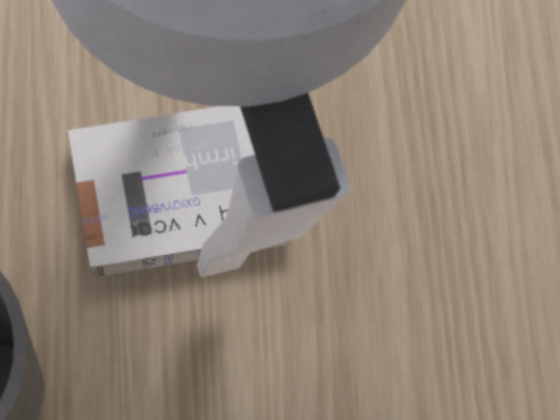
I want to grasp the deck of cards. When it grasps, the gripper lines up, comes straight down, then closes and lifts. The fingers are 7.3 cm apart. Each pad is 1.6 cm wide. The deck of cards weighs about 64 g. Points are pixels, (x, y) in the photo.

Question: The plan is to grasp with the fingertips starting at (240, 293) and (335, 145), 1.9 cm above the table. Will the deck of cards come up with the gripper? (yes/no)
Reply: no
